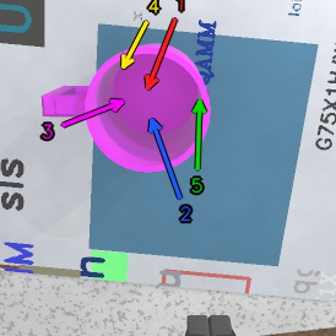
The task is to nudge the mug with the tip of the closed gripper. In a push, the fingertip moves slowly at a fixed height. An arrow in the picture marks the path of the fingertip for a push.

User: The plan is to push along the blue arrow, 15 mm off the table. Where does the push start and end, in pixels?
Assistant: From [179, 197] to [151, 120]

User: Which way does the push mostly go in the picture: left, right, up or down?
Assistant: up

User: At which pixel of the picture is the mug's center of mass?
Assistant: [142, 99]

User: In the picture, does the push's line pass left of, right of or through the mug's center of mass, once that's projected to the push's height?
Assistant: Through it

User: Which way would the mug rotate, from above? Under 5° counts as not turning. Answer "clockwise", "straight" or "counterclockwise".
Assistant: straight
